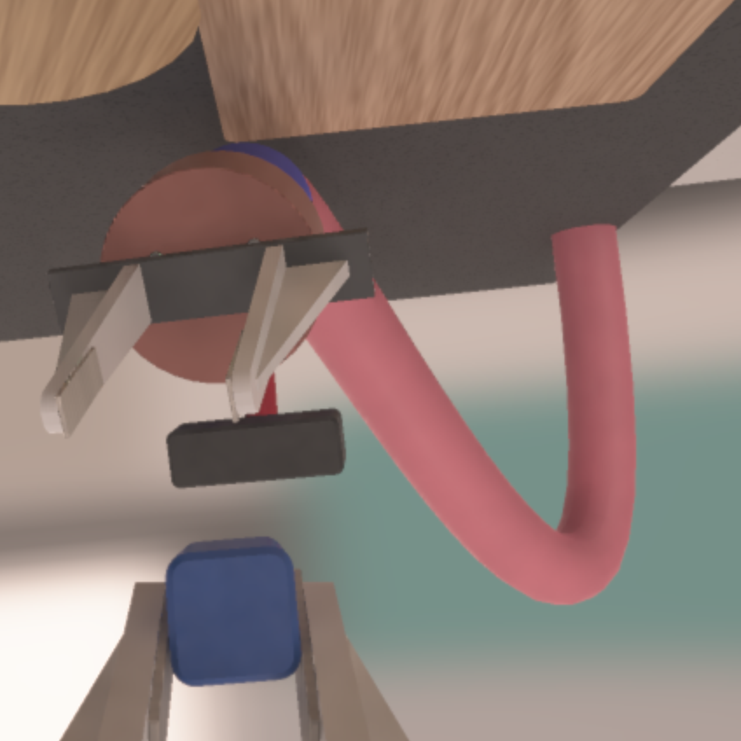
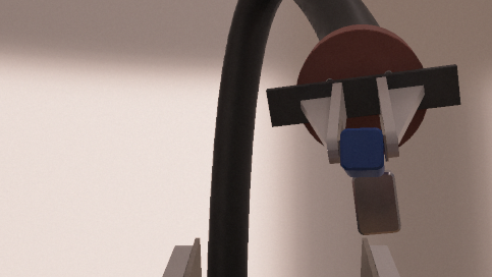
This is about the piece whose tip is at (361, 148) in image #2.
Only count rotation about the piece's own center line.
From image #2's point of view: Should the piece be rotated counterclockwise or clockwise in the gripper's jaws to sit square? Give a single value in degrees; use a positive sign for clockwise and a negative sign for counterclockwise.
-4.6
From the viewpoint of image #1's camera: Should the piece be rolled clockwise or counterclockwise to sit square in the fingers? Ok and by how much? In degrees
clockwise, 4.6 deg
